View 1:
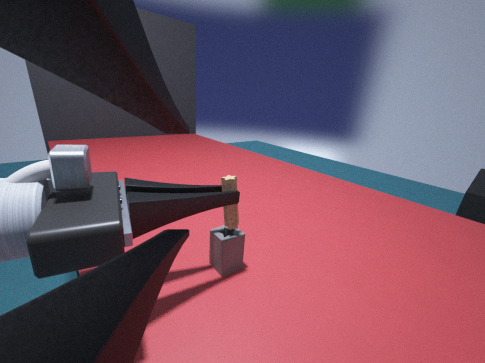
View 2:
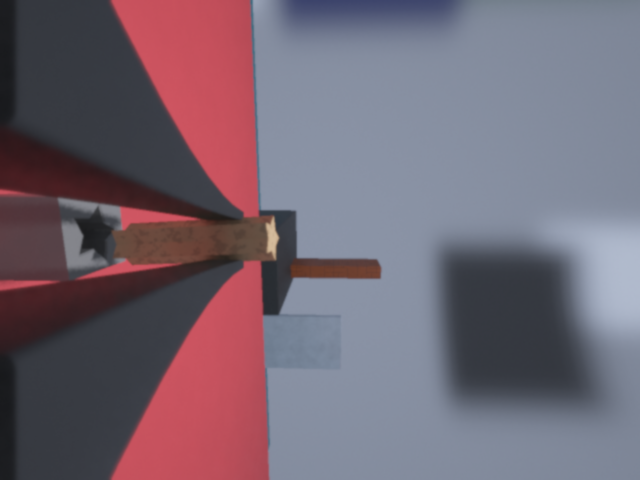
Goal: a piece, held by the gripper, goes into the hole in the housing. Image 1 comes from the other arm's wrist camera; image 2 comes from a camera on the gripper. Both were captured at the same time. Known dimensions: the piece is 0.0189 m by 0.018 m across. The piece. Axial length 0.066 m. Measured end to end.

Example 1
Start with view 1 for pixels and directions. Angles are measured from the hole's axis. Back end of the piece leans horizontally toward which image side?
Left
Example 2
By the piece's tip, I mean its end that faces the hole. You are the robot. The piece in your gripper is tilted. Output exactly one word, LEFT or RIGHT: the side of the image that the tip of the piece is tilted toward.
RIGHT
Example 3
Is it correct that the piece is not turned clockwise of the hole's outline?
No
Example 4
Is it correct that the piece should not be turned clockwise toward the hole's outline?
Yes
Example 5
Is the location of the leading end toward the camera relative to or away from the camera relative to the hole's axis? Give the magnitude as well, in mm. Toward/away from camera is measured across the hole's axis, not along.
toward, 2.4 mm
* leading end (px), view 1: [232, 226]
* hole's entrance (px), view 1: [227, 231]
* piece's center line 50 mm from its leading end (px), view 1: [230, 190]
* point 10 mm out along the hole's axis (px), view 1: [227, 225]
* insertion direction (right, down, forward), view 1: [-0.07, 0.94, 0.35]
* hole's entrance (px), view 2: [96, 233]
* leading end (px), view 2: [126, 244]
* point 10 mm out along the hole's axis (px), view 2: [119, 233]
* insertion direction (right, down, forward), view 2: [-1.00, -0.01, 0.04]
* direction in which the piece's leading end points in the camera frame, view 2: [-0.99, 0.04, 0.13]
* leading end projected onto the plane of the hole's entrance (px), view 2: [103, 244]
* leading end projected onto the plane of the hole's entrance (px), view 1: [231, 233]
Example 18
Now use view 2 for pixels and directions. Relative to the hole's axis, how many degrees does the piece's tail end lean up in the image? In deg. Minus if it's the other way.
2.8
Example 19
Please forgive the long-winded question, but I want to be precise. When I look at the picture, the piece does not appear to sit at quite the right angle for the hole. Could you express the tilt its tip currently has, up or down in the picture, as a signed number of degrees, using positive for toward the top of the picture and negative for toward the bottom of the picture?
-2.8°
